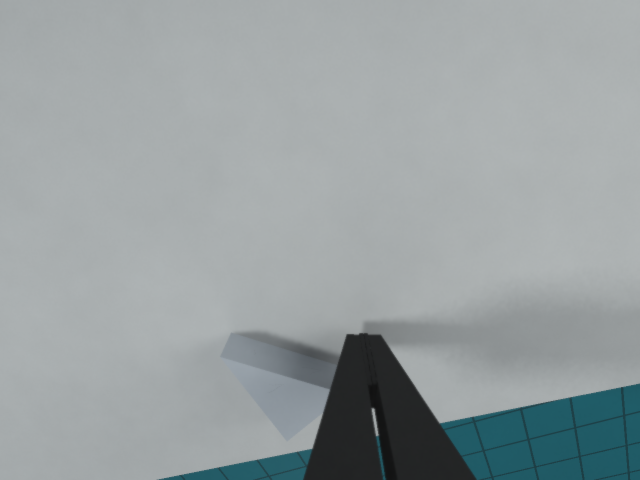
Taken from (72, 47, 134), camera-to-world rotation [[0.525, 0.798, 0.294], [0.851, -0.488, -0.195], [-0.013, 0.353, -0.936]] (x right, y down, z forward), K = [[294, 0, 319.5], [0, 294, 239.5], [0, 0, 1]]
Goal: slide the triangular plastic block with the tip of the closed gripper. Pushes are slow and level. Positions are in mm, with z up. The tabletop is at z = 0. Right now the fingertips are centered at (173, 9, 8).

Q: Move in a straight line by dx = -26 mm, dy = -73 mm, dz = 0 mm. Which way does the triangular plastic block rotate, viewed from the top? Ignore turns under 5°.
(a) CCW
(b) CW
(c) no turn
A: a

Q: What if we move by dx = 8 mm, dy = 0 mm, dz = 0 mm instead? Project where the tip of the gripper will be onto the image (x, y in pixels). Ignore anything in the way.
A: (369, 353)

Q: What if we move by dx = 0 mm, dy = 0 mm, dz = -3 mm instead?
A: (361, 340)
